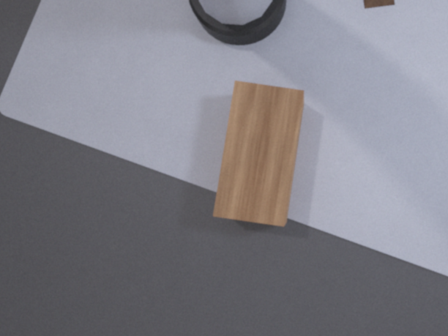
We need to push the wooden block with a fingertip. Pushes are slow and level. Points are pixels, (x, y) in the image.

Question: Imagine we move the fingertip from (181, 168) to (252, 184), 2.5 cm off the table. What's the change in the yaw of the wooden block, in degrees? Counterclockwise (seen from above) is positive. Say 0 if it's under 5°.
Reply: 27
